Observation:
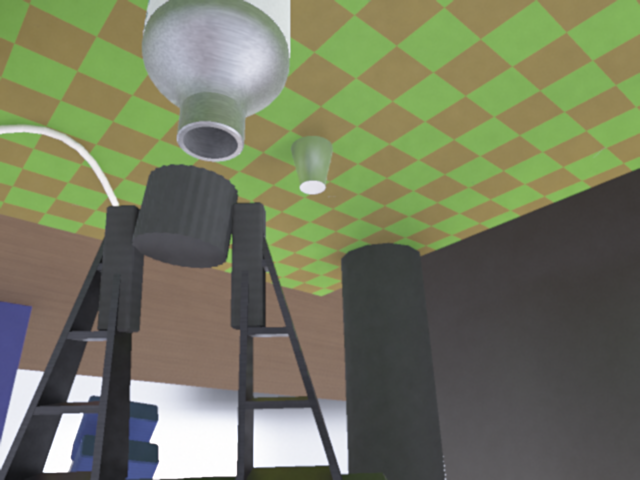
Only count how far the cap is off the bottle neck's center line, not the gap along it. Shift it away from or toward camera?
Toward

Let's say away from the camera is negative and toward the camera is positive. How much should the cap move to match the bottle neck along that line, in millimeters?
+2.3 mm

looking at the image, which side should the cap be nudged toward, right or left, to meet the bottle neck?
right

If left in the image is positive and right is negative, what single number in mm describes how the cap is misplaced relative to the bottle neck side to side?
+2.9 mm

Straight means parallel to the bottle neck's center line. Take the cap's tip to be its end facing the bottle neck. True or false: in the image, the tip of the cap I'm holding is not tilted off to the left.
True

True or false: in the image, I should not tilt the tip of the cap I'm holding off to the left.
False

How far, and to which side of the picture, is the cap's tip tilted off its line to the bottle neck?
6° to the right

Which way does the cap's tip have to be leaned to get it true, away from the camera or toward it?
Away
